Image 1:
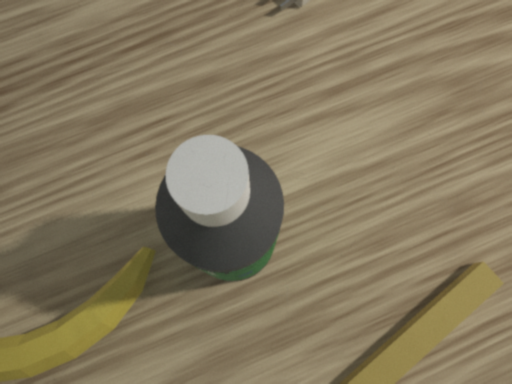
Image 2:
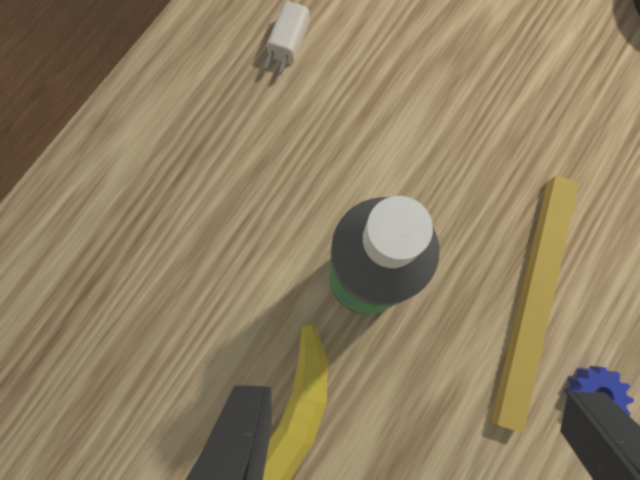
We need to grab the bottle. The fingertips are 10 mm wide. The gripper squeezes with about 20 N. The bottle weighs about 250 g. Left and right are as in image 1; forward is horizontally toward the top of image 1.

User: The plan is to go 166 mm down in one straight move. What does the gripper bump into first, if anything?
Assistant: Nothing
